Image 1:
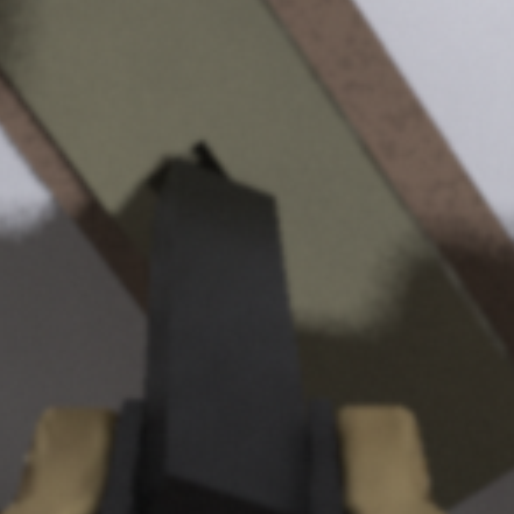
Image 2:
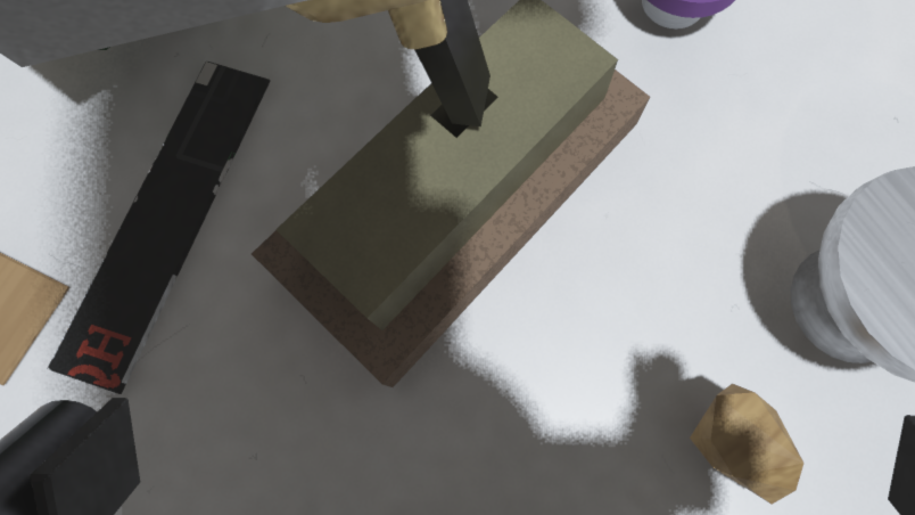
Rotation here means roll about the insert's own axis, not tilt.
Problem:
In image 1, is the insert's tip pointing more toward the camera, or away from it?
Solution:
away
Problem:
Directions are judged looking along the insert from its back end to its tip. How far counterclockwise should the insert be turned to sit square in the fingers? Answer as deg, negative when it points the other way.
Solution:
23
